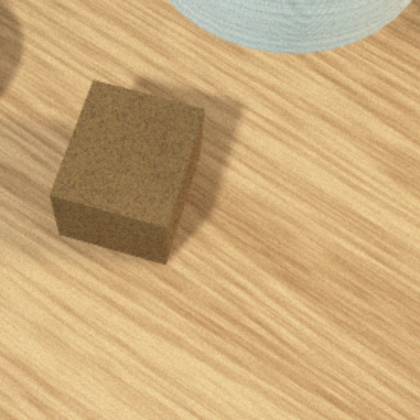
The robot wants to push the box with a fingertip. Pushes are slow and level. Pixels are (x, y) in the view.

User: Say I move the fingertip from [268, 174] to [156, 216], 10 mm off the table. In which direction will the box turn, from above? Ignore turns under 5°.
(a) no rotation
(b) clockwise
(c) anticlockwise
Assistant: b
